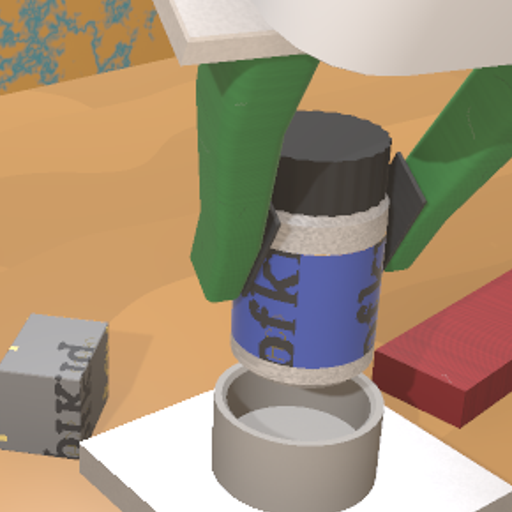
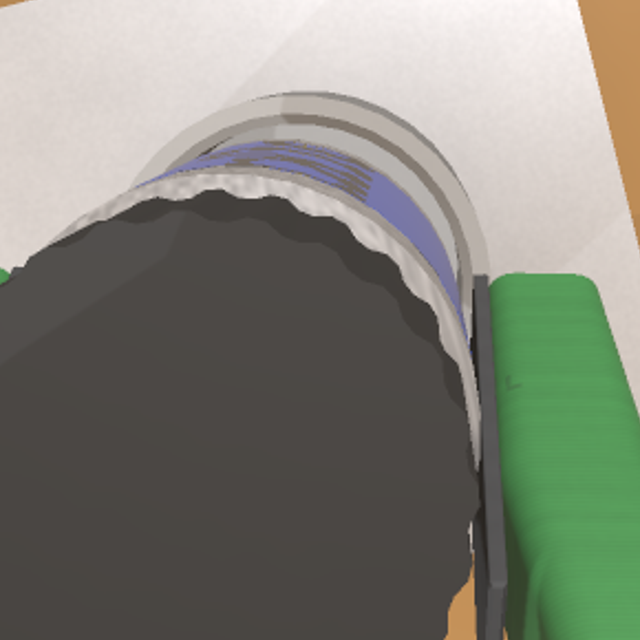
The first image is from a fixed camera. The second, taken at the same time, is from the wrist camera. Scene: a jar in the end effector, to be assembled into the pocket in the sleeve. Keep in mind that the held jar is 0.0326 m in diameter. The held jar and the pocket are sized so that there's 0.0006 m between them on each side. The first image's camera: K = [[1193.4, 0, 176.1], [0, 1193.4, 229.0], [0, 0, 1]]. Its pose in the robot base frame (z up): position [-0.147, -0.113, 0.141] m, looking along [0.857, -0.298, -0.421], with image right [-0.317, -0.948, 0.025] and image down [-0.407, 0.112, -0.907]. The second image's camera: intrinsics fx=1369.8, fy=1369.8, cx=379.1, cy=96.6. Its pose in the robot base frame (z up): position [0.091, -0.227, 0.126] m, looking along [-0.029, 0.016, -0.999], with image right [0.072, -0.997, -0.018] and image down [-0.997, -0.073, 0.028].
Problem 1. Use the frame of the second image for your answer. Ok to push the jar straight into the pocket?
Yes. It's lined up and straight, so guide it straight in.
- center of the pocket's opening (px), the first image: (298, 396)
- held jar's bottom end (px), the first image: (301, 354)
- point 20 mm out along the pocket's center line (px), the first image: (304, 321)
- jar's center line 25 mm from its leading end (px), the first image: (308, 256)
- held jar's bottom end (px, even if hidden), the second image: (282, 313)
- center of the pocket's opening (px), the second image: (295, 291)
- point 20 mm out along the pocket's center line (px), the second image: (276, 331)
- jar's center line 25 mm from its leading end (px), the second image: (250, 376)
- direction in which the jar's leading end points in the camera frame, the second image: [0.02, -0.03, 1.00]
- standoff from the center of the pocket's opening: 11.5 mm
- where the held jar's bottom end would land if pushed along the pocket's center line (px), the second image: (292, 292)
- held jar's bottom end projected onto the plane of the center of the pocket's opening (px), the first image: (297, 396)
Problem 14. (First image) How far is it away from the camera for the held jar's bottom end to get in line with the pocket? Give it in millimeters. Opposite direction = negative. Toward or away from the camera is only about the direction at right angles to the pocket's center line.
0.2
